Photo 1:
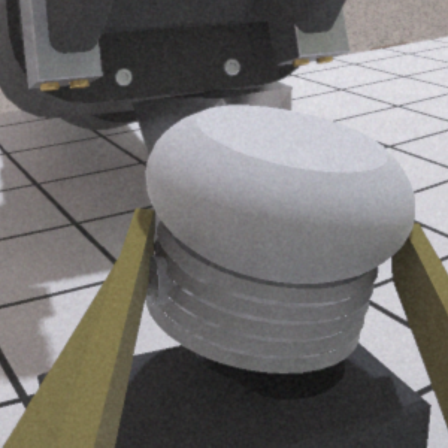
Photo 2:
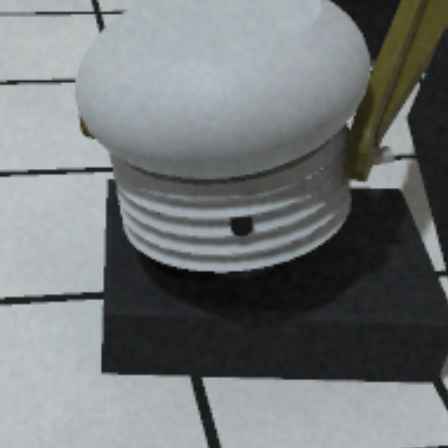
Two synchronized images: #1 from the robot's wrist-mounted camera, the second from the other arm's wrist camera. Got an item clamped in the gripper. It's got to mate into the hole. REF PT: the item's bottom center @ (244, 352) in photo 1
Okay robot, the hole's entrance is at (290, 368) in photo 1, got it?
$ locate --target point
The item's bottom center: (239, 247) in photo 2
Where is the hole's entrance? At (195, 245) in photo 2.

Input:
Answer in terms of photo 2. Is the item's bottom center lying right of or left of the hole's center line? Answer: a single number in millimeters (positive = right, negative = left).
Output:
8.0
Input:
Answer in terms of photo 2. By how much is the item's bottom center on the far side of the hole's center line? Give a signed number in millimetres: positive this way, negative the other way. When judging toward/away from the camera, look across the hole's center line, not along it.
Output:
-3.1
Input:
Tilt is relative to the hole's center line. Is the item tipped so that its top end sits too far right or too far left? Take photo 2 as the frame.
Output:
left
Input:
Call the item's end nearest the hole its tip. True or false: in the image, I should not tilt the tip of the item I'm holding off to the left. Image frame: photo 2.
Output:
False
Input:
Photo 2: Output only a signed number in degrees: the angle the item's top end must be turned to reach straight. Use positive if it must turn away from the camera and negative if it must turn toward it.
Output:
-3
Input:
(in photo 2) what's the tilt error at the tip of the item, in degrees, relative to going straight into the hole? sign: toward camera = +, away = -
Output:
+3°
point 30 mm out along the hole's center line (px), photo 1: (287, 224)
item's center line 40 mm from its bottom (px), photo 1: (288, 156)
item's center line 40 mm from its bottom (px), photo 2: (215, 39)
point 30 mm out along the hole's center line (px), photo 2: (212, 105)
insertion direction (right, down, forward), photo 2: [-0.05, 0.79, 0.61]
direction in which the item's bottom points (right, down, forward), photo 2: [0.16, 0.83, 0.53]
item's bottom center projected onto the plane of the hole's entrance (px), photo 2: (237, 261)
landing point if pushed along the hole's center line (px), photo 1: (244, 366)
